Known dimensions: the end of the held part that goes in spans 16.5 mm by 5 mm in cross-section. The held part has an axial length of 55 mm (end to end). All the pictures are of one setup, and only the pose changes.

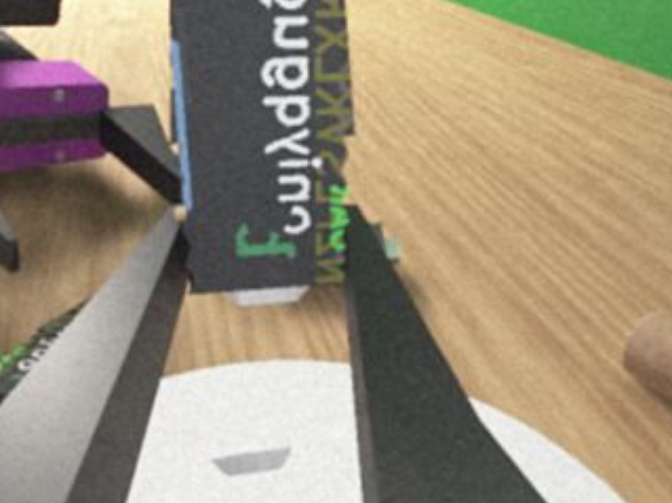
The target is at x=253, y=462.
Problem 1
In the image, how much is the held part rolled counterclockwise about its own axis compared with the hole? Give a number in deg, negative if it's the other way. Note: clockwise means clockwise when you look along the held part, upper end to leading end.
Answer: -3
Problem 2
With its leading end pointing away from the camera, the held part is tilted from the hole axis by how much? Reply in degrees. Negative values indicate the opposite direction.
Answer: 0
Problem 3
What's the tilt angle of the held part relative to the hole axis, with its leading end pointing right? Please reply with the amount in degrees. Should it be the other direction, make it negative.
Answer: 0
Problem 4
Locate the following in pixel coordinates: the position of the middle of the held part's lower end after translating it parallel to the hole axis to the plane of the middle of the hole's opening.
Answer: x=273, y=461
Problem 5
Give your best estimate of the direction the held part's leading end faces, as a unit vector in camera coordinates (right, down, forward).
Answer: [0.00, 0.91, 0.41]

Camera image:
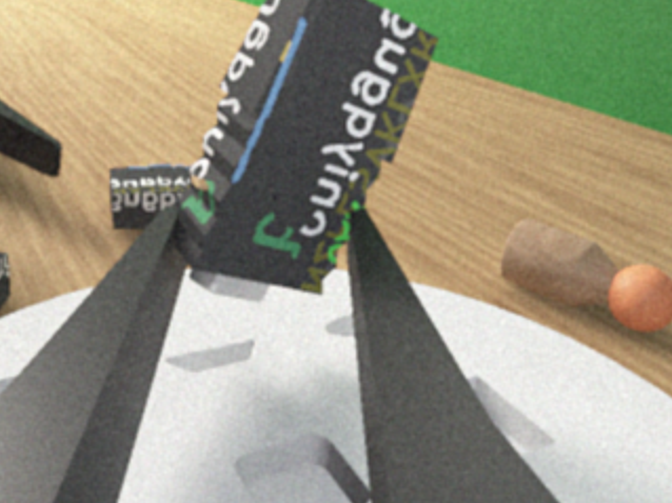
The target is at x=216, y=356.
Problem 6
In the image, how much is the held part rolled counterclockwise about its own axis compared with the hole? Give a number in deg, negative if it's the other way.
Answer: -2
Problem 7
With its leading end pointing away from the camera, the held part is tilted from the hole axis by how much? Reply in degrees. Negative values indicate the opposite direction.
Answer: -7
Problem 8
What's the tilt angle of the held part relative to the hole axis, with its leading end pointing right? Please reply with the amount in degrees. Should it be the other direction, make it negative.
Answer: -20
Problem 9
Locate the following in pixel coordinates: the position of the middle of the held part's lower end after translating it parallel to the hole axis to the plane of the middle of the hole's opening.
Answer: x=228, y=340
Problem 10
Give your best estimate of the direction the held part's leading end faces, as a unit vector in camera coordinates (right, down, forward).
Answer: [-0.41, 0.89, 0.19]

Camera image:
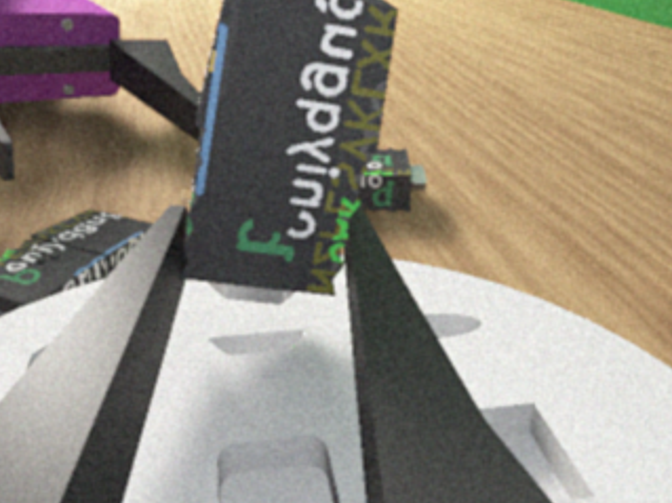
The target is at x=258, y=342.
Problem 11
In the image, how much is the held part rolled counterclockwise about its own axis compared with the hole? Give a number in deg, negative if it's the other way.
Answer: -2
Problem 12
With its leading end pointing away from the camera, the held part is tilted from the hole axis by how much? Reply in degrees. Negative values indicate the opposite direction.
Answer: -1
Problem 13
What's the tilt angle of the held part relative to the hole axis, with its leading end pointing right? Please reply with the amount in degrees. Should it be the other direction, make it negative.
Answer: -12
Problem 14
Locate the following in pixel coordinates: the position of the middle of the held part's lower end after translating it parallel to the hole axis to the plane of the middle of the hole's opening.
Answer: x=253, y=322
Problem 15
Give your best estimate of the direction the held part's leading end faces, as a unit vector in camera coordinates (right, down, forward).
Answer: [-0.20, 0.91, 0.37]

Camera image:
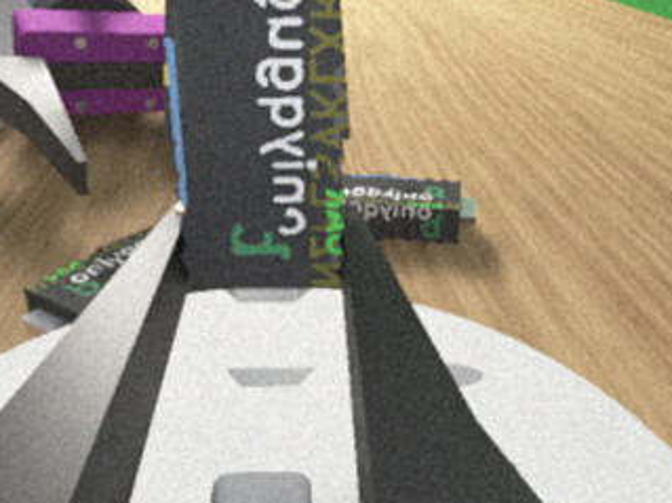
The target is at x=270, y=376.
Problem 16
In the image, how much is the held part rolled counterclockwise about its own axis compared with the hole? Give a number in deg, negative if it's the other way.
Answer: 0
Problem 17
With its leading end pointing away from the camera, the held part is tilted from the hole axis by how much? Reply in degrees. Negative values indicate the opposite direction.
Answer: 0
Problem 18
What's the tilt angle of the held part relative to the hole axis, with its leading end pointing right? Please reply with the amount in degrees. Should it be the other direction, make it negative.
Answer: 0
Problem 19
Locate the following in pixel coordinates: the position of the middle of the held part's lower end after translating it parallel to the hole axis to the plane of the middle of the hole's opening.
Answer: x=270, y=376
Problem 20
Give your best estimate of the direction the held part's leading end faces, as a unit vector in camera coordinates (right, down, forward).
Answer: [0.00, 0.91, 0.41]

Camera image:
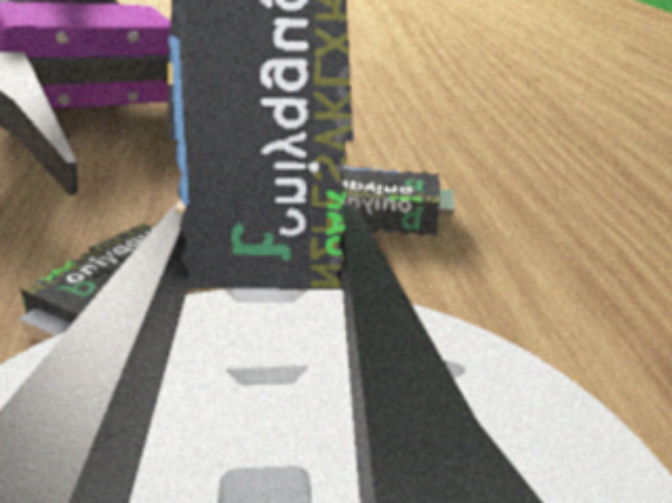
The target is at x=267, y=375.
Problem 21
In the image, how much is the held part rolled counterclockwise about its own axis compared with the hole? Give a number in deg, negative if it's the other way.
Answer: -2
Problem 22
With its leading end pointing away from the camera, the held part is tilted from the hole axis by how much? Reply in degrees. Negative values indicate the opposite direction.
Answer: -2
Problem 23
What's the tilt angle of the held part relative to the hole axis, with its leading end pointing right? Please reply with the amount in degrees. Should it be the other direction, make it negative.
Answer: -1
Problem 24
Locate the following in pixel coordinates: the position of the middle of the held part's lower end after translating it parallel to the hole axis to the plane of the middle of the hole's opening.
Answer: x=269, y=397
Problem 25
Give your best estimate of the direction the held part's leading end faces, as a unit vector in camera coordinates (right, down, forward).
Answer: [-0.02, 0.91, 0.41]

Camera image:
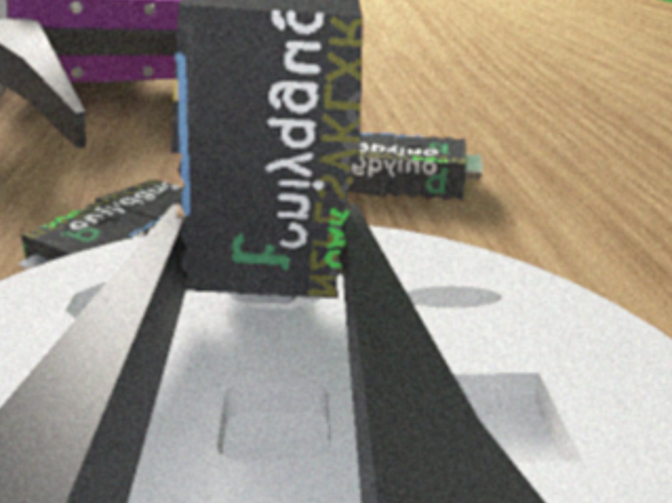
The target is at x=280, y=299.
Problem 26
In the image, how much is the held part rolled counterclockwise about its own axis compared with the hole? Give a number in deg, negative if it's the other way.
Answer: -1
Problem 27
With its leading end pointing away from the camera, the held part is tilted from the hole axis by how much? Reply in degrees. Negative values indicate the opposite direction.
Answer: +8
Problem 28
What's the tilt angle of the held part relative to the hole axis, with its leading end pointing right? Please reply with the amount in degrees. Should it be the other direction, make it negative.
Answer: -4
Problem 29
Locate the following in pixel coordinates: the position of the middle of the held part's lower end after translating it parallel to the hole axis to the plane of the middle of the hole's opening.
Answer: x=262, y=300
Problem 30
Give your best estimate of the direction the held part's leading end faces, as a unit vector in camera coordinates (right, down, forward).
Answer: [-0.07, 0.85, 0.53]

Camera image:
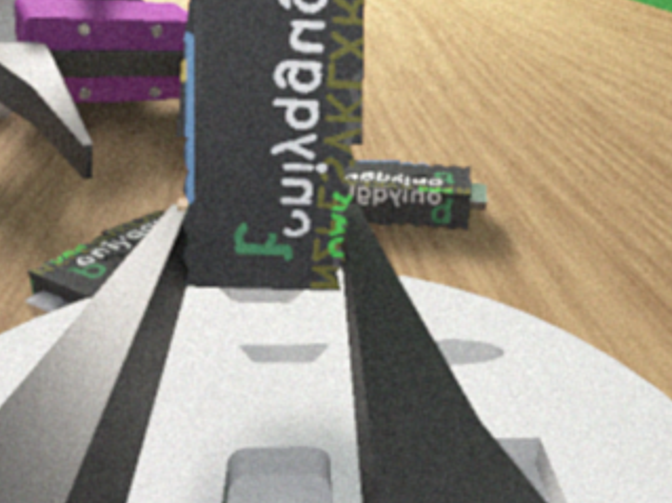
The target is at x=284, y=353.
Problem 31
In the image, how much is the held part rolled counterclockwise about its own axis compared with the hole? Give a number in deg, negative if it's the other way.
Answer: +3
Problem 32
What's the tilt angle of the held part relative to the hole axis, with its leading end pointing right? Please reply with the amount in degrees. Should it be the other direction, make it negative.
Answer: -4
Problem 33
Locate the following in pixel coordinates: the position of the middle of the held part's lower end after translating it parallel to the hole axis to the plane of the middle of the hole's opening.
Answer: x=263, y=349
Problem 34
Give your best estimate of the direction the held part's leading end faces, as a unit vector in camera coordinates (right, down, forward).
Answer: [-0.08, 0.91, 0.41]

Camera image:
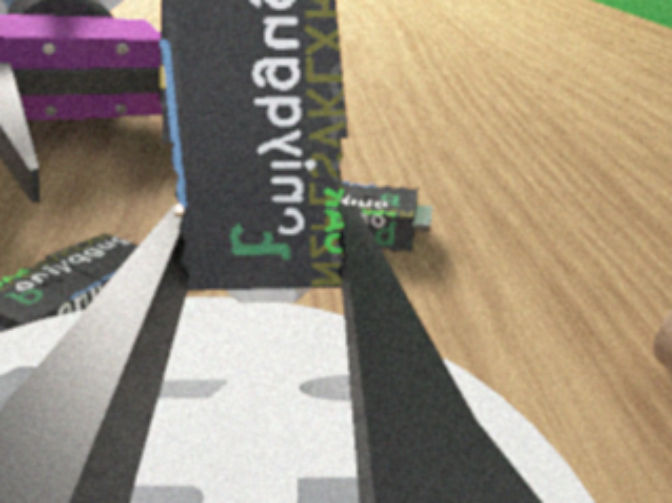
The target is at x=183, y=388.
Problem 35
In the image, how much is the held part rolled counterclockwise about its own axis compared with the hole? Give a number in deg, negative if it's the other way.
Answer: 0
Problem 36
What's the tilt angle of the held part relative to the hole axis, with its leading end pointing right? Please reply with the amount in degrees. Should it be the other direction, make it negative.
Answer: +1
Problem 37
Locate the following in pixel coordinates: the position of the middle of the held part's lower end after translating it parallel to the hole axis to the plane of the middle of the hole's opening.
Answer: x=271, y=387
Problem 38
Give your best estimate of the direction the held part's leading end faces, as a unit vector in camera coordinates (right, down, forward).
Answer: [0.02, 0.91, 0.41]
